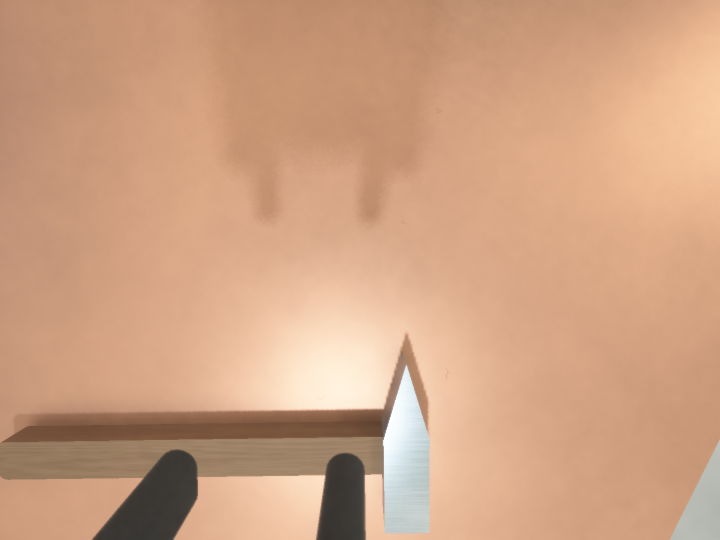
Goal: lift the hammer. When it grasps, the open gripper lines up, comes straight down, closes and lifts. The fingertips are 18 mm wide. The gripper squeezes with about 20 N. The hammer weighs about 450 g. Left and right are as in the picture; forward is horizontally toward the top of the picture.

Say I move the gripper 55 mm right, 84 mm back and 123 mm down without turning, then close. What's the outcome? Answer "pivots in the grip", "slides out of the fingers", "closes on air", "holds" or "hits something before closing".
holds

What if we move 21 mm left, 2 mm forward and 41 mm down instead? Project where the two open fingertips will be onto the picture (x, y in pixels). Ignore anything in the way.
(182, 408) and (278, 410)

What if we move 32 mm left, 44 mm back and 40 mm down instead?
(160, 522) and (253, 524)

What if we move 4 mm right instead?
(211, 478) and (338, 481)

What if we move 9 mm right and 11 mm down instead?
(241, 457) and (357, 459)
